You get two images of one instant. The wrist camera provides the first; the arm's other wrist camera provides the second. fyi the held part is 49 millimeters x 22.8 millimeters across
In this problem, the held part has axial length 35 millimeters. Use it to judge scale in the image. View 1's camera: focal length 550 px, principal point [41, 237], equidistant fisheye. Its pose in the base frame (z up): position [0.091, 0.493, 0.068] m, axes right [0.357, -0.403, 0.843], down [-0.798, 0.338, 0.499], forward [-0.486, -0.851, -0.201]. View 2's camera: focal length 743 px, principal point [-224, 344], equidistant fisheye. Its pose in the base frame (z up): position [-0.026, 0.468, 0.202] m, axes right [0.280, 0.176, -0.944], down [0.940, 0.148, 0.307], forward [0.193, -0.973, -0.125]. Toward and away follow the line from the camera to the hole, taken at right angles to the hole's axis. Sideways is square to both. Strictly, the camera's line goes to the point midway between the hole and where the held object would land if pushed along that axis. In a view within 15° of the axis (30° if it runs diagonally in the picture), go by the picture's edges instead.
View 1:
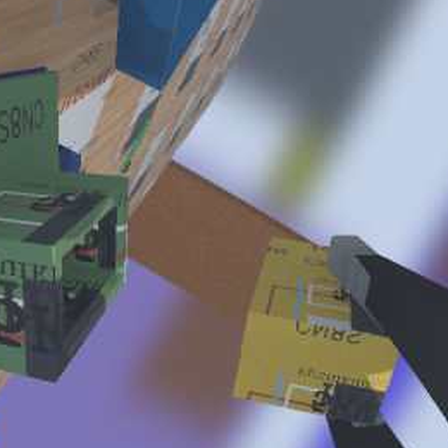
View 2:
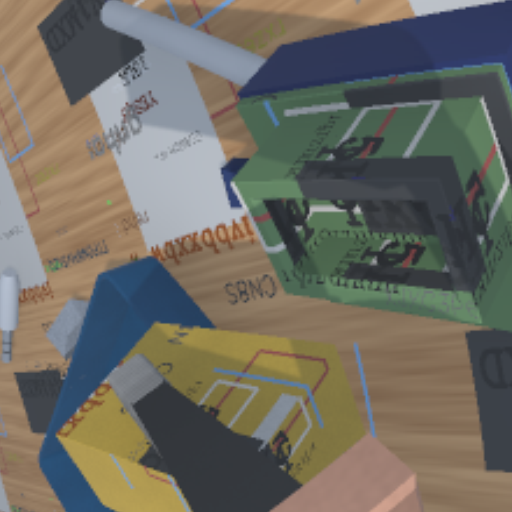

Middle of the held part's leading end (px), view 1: [255, 307]
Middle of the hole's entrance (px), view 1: [98, 267]
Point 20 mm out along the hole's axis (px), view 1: [167, 277]
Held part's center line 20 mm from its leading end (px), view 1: [328, 322]
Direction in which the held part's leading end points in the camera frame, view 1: [-0.88, -0.16, 0.44]
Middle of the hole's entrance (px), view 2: [351, 246]
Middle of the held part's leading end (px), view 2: [256, 374]
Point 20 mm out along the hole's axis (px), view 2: [311, 303]
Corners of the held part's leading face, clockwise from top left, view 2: [155, 322], [334, 343], [366, 435], [196, 396]
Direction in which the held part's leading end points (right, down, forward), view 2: [0.74, -0.67, 0.11]
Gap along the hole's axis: 45.0 mm
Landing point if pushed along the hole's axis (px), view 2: [357, 235]
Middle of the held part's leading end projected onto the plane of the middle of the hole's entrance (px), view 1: [93, 283]

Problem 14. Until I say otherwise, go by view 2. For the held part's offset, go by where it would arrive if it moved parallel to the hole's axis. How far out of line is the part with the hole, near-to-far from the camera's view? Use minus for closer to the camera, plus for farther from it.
-4.8 mm

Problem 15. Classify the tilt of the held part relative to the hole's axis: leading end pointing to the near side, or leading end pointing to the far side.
Far side

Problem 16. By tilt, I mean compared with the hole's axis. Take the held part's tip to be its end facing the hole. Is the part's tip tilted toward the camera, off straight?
No.

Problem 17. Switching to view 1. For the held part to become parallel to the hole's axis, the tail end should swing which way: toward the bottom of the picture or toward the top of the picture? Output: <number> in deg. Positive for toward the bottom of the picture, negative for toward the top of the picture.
-3

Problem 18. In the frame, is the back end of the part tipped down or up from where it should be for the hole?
down
